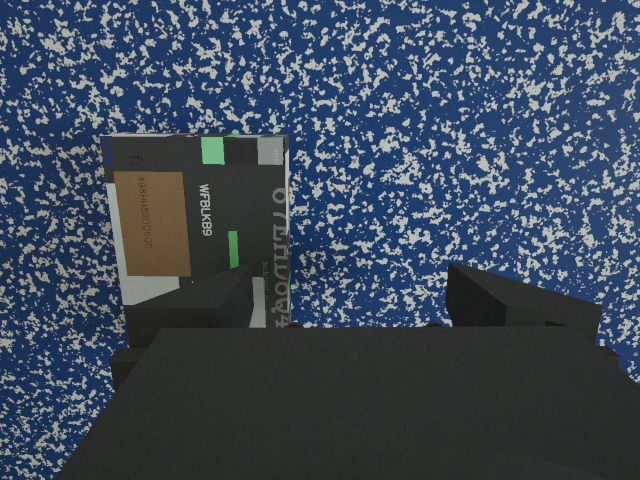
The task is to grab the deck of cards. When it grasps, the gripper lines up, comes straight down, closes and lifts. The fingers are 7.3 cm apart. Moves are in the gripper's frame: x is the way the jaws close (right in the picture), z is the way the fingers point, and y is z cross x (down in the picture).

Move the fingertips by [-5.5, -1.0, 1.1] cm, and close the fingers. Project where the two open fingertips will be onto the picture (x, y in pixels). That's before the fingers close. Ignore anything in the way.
[117, 251] and [302, 250]

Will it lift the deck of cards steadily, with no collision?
Yes
